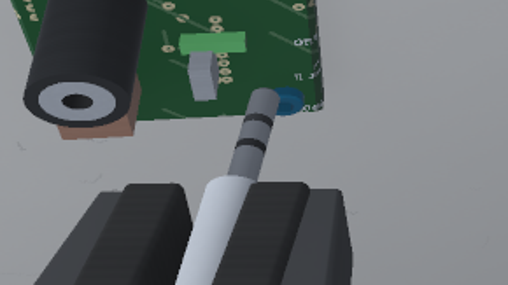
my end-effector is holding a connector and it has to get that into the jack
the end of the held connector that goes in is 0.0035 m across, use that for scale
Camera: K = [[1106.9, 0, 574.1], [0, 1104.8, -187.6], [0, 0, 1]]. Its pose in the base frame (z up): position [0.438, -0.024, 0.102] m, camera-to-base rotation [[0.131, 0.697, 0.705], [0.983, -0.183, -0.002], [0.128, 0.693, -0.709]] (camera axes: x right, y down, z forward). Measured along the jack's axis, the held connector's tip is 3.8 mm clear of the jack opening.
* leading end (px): [266, 93]
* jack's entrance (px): [77, 101]
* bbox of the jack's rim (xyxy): [61, 93, 93, 109]
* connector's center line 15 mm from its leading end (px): [235, 201]
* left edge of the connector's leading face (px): [256, 91]
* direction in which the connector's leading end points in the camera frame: [0.02, -0.61, 0.79]
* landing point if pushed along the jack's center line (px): [268, 67]
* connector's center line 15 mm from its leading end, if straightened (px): [257, 208]

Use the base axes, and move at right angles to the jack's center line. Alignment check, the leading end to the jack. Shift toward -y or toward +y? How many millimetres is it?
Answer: -y, 24 mm

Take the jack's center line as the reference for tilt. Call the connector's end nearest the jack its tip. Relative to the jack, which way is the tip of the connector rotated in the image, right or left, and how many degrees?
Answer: Right, 10 degrees

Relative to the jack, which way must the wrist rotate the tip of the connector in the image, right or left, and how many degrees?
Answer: Left, 10 degrees

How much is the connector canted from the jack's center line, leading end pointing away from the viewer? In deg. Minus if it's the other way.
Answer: 4

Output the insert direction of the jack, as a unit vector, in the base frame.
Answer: [0.00, 0.00, -1.00]

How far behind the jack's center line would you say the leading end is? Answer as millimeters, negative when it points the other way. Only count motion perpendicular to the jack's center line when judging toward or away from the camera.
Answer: -10

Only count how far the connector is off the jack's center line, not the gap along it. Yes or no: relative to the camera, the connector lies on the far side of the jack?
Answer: No

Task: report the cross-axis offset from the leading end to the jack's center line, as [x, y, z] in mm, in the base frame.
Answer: [-0.3, -24.4, 0.0]
